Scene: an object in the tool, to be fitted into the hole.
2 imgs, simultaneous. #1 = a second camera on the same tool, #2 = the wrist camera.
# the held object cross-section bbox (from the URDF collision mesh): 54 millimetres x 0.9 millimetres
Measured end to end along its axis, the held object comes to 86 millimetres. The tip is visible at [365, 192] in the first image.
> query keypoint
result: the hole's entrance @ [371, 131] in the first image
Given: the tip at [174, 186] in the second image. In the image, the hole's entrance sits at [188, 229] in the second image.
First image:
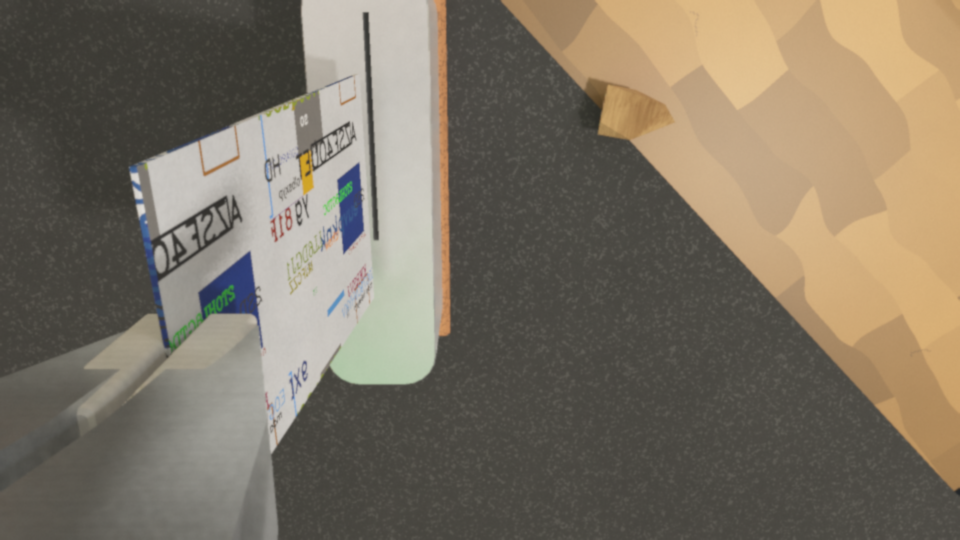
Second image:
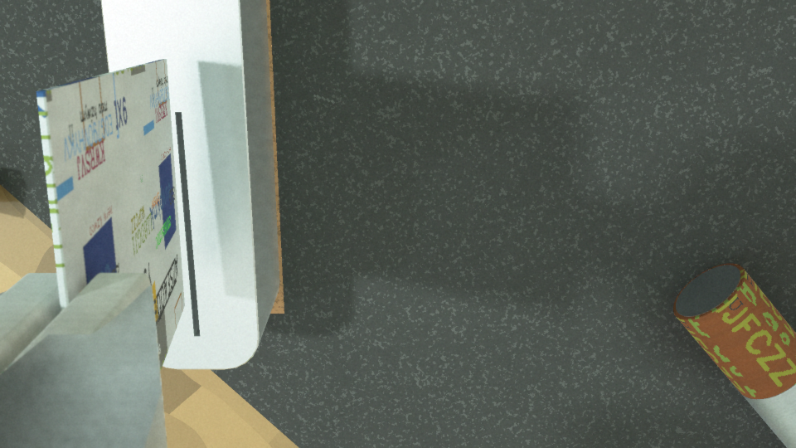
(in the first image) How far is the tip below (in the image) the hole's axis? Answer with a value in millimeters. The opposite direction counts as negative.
12.8
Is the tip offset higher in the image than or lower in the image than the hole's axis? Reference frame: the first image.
lower
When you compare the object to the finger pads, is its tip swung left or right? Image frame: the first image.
right
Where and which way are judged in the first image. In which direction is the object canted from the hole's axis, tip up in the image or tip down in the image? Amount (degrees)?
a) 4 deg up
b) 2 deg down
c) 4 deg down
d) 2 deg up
a
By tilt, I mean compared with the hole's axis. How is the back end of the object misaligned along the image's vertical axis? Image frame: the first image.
Tilted down
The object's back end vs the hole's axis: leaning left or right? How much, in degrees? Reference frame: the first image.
left, 8 deg
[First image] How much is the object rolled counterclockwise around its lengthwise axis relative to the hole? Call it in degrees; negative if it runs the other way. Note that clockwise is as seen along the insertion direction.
0
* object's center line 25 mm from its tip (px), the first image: [331, 225]
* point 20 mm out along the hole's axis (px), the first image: [357, 143]
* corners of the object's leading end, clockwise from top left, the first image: [356, 80], [360, 80], [374, 292], [370, 292]
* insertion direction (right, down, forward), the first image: [0.00, -0.31, 0.95]
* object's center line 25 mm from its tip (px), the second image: [155, 213]
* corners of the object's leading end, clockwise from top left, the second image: [163, 65], [167, 65], [184, 299], [180, 299]
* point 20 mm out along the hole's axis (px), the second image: [163, 259]
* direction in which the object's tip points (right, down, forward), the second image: [-0.13, -0.24, 0.96]
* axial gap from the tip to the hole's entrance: 9.8 mm
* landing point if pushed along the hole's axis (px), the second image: [185, 175]
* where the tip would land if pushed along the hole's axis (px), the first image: [371, 183]
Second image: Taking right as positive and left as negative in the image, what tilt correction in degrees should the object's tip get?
8°
